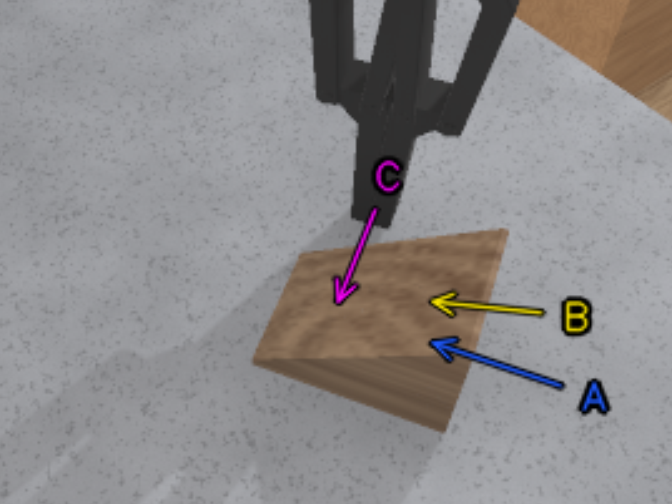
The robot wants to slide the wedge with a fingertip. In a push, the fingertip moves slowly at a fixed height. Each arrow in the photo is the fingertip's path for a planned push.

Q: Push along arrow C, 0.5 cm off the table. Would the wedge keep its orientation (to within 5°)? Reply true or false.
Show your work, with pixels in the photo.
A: The push goes from (375, 209) to (338, 300).
In the photo, it goes mostly down.
The center of mass is at (401, 322). Projected to the push's height, it's at (396, 340).
The push's line passes left of the center of mass.
Pushing down, left of the center of mass, turns it counterclockwise.
Answer: false
